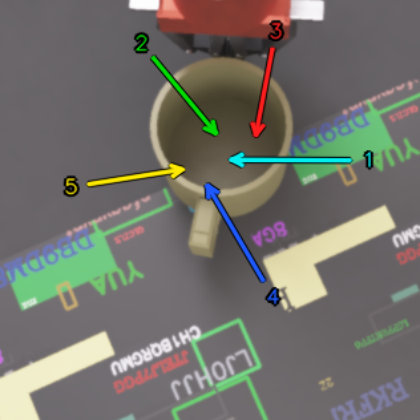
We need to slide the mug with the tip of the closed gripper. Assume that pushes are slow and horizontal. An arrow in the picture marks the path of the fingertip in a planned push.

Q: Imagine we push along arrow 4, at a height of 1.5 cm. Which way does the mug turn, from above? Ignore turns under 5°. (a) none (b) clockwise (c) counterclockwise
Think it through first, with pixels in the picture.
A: The push goes from (263, 280) to (207, 185).
In the picture, it goes mostly up.
The center of mass is at (221, 153). Projected to the push's height, it's at (222, 160).
The push's line passes left of the center of mass.
Pushing up, left of the center of mass, turns it clockwise.
Answer: b
